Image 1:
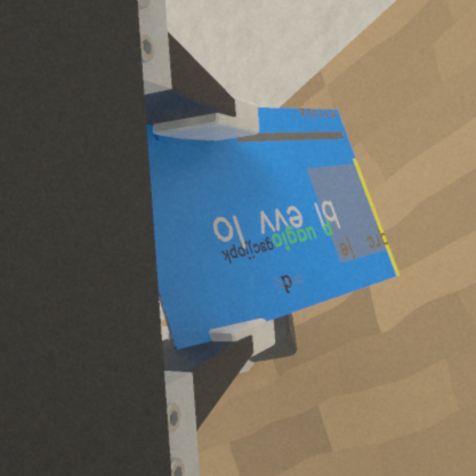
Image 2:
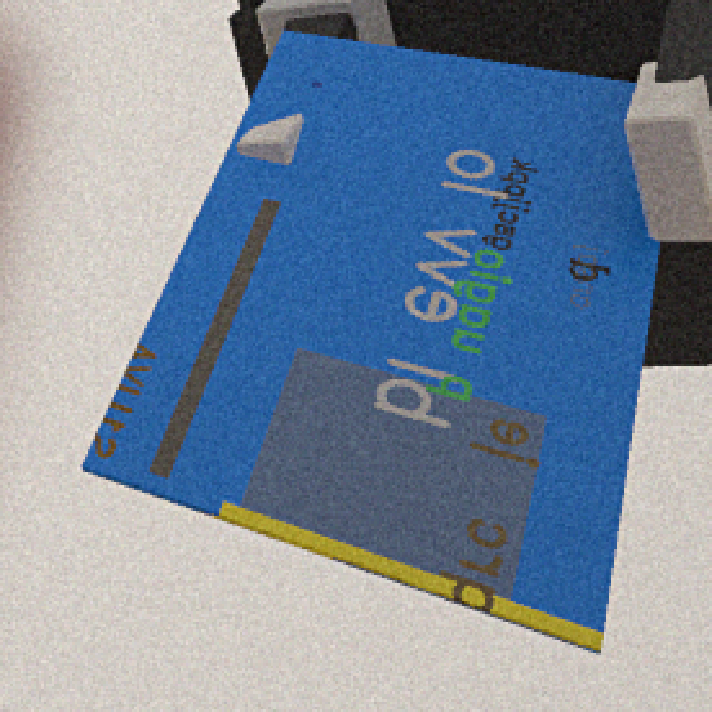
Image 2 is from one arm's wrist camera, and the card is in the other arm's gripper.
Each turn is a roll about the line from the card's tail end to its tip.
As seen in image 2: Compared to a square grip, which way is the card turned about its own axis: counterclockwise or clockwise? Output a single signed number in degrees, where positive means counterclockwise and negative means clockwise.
-16

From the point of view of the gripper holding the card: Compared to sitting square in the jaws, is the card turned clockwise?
no

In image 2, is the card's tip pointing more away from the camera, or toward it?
toward

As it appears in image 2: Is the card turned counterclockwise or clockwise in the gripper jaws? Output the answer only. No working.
clockwise

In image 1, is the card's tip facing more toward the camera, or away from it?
away

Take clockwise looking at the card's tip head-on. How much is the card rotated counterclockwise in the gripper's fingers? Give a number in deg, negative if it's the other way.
-16
